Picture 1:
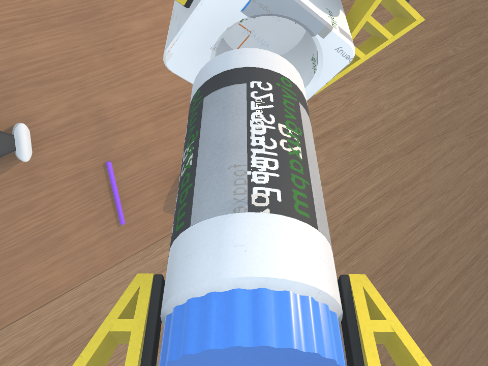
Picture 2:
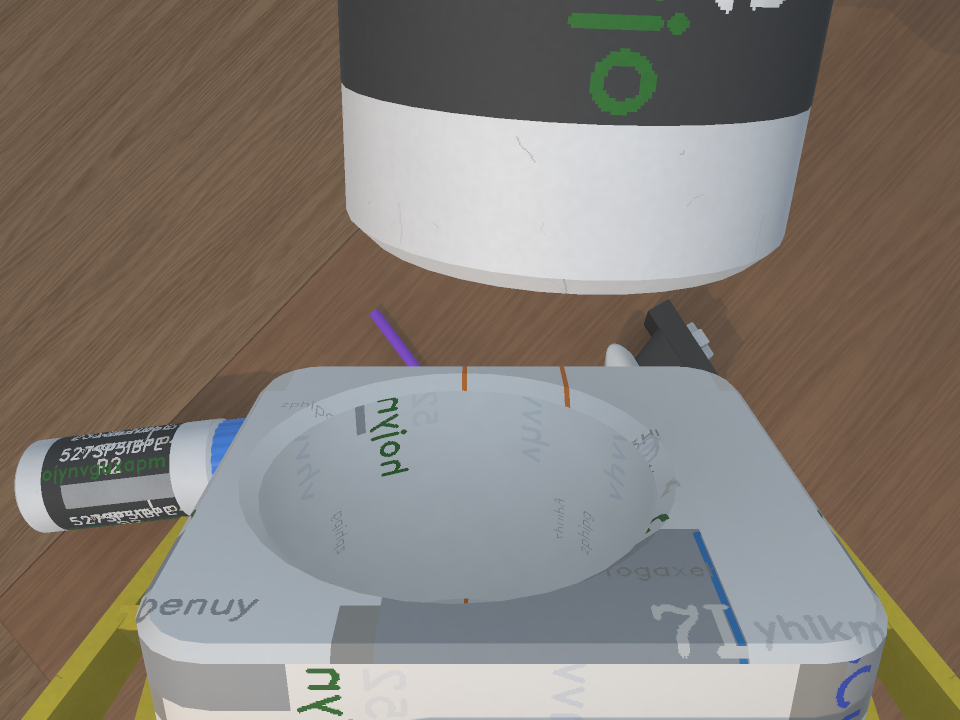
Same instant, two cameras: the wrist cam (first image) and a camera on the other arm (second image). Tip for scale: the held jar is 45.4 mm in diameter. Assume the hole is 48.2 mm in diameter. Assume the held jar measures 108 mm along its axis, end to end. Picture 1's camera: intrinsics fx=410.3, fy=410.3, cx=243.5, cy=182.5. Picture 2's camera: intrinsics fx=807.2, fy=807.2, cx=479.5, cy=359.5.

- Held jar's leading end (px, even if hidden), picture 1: (248, 96)
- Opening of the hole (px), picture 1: (266, 67)
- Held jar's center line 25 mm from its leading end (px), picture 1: (248, 137)
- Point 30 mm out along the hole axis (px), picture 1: (268, 110)
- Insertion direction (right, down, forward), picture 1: [0.00, -0.78, 0.62]
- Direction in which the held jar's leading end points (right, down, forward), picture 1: [0.00, -0.74, 0.67]
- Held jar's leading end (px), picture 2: (559, 224)
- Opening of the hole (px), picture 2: (458, 460)
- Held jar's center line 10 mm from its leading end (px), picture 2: (567, 129)
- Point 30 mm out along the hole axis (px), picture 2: (455, 219)
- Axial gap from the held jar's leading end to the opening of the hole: 29.6 mm
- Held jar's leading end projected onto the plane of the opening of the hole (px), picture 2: (550, 462)
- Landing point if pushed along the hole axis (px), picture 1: (247, 53)
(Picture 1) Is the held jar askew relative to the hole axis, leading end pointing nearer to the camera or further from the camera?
Further
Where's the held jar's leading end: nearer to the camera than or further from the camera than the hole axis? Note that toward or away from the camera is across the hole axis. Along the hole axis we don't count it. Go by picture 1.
Nearer
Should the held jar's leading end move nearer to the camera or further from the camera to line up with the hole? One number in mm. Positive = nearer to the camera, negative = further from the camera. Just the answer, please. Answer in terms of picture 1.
-7.7
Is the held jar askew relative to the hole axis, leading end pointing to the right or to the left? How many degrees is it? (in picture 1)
0 degrees
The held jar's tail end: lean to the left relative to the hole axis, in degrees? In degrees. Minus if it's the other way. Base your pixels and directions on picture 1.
0
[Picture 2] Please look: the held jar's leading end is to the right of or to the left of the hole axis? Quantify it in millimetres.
11.2 mm right
